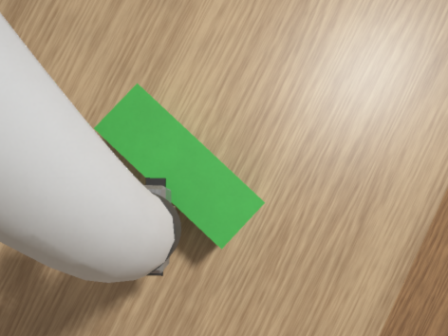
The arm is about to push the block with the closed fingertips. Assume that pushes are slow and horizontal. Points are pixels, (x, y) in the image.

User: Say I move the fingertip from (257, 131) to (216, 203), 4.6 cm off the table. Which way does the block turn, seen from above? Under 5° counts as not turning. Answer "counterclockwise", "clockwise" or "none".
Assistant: clockwise
